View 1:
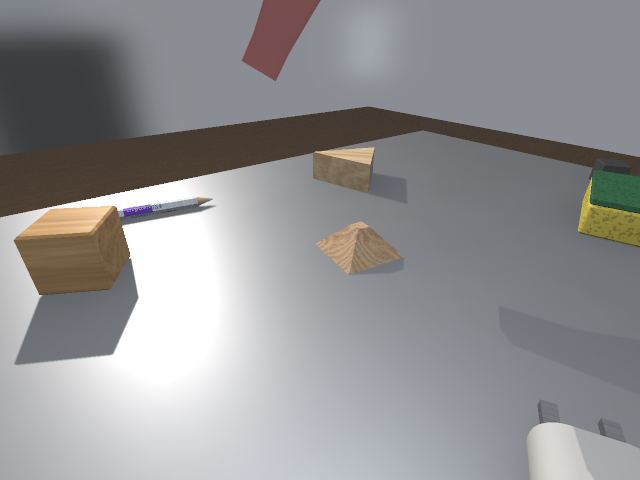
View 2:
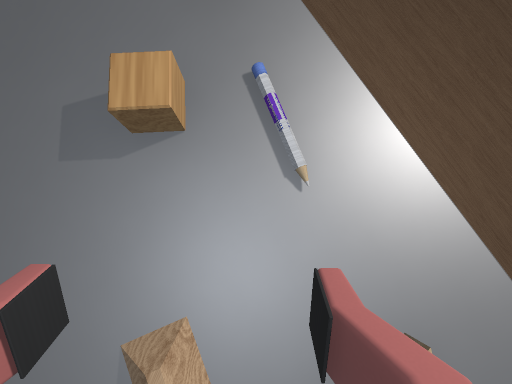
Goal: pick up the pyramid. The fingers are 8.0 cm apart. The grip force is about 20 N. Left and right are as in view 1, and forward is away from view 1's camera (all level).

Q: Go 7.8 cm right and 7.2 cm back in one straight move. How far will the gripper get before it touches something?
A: All the way
